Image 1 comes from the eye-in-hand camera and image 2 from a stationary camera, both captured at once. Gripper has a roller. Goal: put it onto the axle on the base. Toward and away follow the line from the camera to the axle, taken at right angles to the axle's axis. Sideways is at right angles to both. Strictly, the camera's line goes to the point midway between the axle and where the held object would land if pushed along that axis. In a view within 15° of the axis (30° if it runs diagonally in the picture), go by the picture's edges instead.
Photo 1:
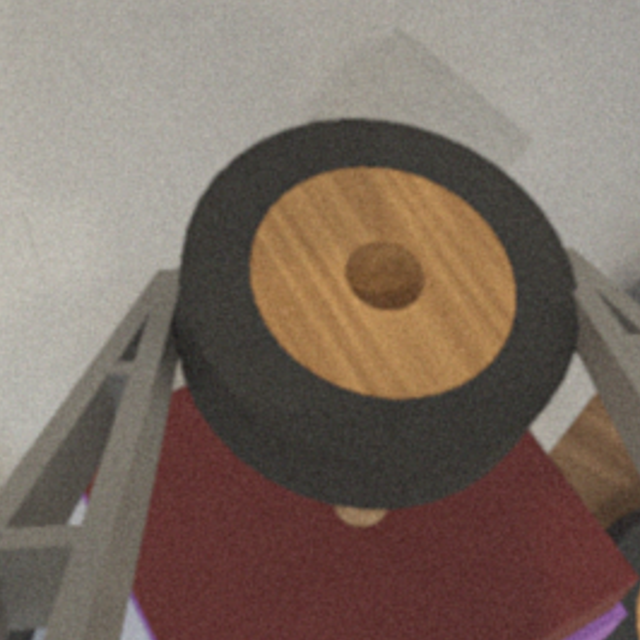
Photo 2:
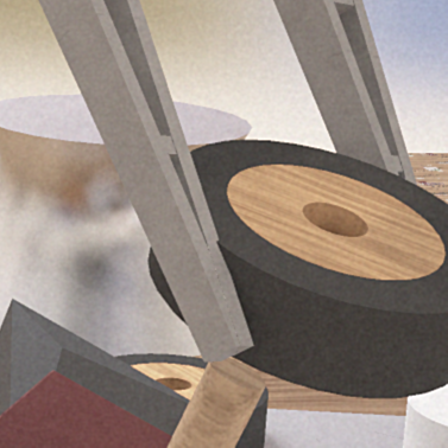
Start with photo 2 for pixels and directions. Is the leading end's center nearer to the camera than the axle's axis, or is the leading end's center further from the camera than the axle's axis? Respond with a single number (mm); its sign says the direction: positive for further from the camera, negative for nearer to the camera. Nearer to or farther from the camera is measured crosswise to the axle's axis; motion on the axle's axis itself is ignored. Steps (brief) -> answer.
Photo 2: leading end at (304, 303), axle at (237, 372)
Photo 1: leading end at (361, 335), axle at (362, 419)
Let g be the gap along the axis, d the offset away from photo 2's camera, and s the offset to the right in photo 2
s ≈ 4.1 mm
In photo 2 it looks 13.0 mm out along the axis: 0.93 g + 0.37 d = 13.0
In photo 1 it looks -0.4 mm across the axis (right is positive): -0.81 d - 0.59 s = -0.4
Solving: g = 15.0 mm, d = -2.5 mm
Answer: -2.5
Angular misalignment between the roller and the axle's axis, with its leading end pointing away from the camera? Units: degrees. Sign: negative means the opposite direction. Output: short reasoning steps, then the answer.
Leading end at (304, 303)
10 mm back along its center line: (326, 244)
If it were straight, that would be at (334, 243)
The difference has a component of 3.2 px nearer to the camera
At about 2.02 px/mm, that's 3.2 / 2.02 = 1.6 mm
Its rear end leans asin(1.6 / 10) = 9° that way, so its leading end points further from the camera
Answer: 9
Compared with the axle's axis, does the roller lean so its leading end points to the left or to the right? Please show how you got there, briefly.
Leading end at (304, 303)
10 mm back along its center line: (326, 244)
If it were straight, that would be at (334, 243)
The difference has a component of 7.4 px to the left
At about 7.37 px/mm, that's 7.4 / 7.37 = 1.0 mm
Its rear end leans asin(1.0 / 10) = 6° that way, so its leading end points to the right
Answer: right
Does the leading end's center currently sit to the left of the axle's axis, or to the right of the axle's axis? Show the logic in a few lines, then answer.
Leading end at (304, 303), axle at (237, 372)
Gap along the axis ≈ 15.0 mm
Pushed straight on, it lands at (260, 391)
Its miss has a component of 28.6 px to the right
Scale that way ≈ 7.05 px/mm
Offset = 28.6 / 7.05 = 4.1 mm
Answer: right
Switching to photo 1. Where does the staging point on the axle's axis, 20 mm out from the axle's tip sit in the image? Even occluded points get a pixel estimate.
(363, 349)
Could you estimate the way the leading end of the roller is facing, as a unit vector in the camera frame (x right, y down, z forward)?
[-0.17, 0.50, 0.85]
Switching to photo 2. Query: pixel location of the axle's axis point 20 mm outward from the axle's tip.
(295, 256)
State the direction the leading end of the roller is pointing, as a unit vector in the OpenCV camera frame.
[-0.20, 0.87, 0.44]
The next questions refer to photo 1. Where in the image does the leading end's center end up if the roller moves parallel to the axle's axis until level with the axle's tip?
(360, 387)
